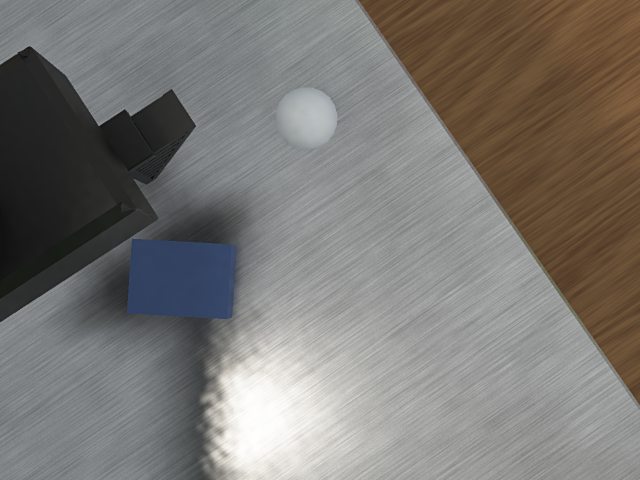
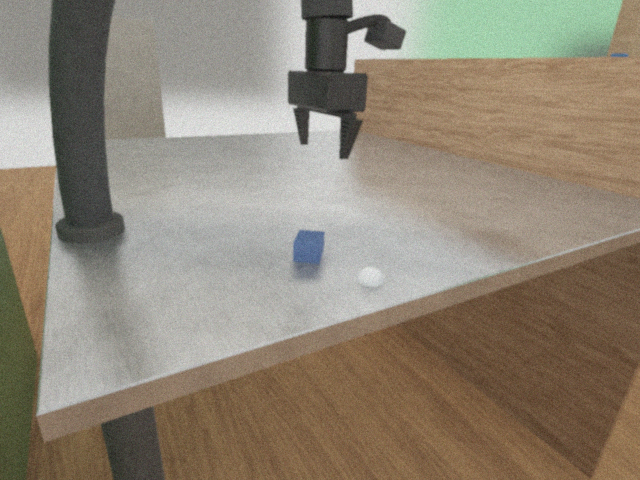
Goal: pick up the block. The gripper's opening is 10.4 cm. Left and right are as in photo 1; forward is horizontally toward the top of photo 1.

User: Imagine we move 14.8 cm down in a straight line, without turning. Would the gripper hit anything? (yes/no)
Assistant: yes
